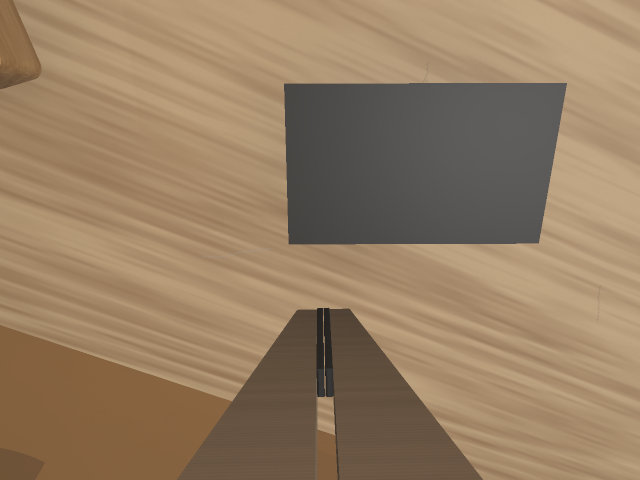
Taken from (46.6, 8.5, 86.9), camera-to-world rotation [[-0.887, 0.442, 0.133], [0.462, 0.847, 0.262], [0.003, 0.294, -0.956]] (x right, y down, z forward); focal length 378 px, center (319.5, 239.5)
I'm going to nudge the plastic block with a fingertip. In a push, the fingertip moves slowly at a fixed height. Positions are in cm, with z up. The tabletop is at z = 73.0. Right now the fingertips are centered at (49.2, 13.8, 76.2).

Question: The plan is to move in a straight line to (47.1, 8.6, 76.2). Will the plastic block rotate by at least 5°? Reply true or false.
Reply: true

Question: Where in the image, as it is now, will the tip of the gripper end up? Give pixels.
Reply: (304, 137)

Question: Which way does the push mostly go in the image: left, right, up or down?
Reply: up

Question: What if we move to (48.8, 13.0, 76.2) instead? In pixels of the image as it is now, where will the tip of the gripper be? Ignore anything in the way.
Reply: (321, 292)

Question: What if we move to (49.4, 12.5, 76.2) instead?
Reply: (297, 289)

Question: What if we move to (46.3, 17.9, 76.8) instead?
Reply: (462, 393)
